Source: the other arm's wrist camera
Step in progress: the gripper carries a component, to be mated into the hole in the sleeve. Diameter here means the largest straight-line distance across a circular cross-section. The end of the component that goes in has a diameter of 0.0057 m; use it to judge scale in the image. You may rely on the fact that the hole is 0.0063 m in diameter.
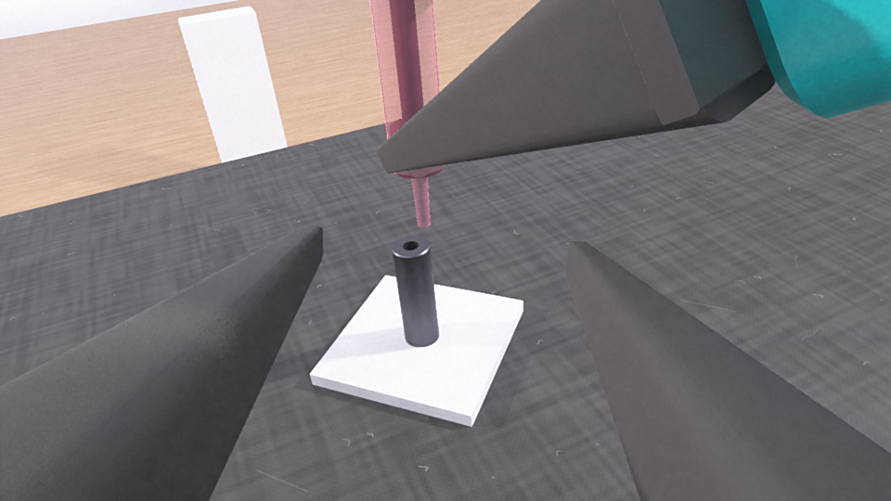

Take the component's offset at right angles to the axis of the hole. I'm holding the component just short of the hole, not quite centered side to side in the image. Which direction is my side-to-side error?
Rightward.
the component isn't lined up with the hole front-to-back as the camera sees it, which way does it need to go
back, away from the camera
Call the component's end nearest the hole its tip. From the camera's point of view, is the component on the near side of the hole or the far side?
The near side.
